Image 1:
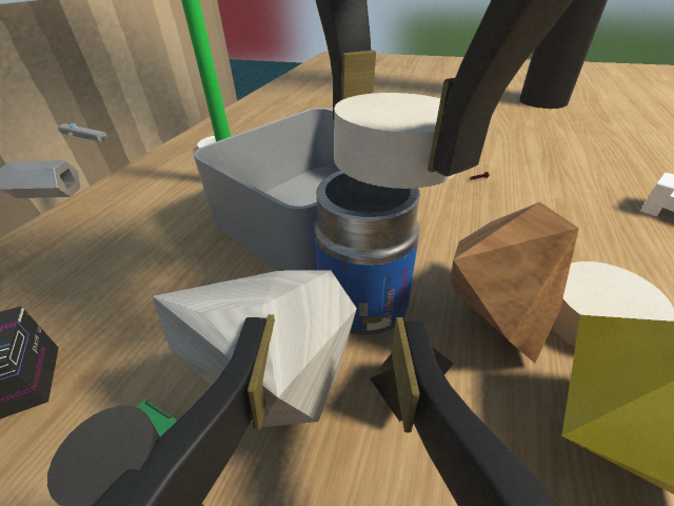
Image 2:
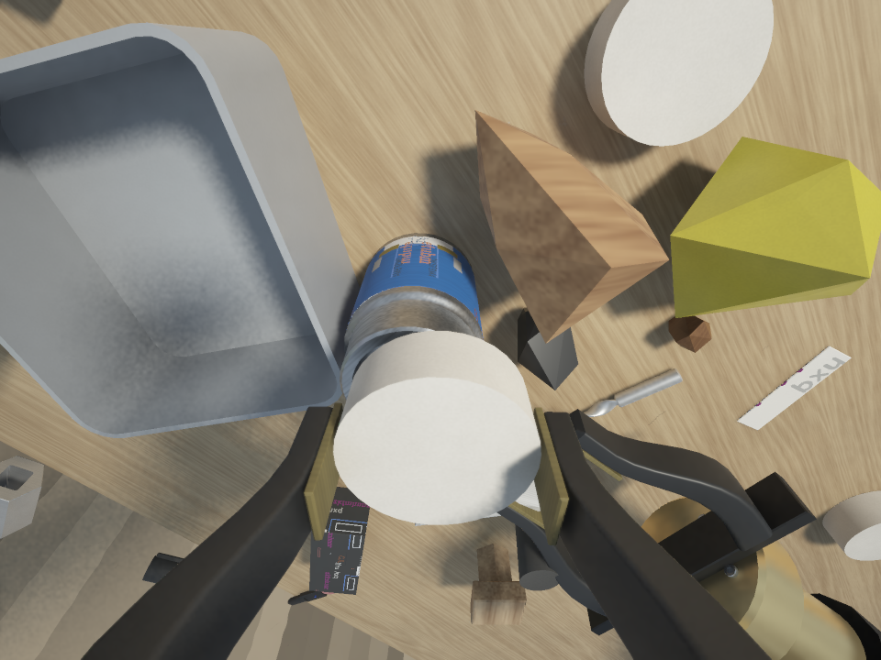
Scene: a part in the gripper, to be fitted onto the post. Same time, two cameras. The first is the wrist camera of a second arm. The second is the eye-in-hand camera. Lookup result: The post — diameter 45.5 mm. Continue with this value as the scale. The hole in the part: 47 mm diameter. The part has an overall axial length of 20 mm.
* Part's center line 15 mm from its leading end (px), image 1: [399, 122]
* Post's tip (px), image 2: [410, 387]
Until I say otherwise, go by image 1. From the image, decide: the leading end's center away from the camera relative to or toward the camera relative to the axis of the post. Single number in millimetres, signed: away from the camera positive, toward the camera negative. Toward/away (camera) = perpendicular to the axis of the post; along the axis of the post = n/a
-2.2
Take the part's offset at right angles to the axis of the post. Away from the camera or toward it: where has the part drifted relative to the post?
Toward it
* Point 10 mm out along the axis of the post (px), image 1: [368, 168]
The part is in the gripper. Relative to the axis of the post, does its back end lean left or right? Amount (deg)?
Right, 2°
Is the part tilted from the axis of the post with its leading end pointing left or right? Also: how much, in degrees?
Left, 2°
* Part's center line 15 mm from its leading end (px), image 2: [437, 445]
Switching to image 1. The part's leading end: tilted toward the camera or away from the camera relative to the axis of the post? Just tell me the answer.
Toward
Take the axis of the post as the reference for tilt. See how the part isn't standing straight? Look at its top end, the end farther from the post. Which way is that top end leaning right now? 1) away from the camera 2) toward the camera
1
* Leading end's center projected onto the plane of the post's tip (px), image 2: [438, 372]
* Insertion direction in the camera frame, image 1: [0.03, 0.77, 0.64]
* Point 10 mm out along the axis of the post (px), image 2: [408, 410]
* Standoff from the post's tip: 15.0 mm
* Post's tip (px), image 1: [367, 189]
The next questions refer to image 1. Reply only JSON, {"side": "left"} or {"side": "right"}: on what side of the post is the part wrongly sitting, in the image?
{"side": "right"}
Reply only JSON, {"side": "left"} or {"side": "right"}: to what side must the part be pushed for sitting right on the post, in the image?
{"side": "left"}
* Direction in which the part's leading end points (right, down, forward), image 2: [0.01, -0.51, 0.86]
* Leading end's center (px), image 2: [438, 406]
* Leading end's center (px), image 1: [395, 160]
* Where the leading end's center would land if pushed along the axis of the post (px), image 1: [392, 192]
